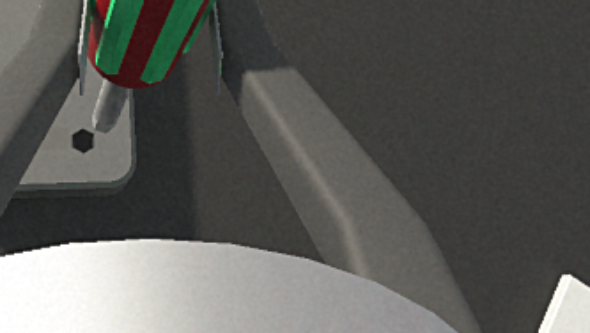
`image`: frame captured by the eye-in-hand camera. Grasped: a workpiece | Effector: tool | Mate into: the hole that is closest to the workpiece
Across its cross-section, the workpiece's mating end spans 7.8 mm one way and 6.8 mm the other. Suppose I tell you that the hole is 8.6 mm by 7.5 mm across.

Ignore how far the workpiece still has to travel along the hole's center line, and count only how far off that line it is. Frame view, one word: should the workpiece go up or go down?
down

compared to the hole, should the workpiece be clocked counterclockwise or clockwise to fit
clockwise

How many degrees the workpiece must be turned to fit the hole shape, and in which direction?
9° clockwise

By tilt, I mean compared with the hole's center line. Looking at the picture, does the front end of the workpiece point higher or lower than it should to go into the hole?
lower

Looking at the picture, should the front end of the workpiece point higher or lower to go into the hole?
higher

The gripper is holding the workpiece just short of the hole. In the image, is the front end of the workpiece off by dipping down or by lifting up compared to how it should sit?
down

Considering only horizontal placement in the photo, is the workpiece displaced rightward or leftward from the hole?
It's displaced rightward.

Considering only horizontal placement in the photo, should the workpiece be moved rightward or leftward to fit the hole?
It should be moved leftward.
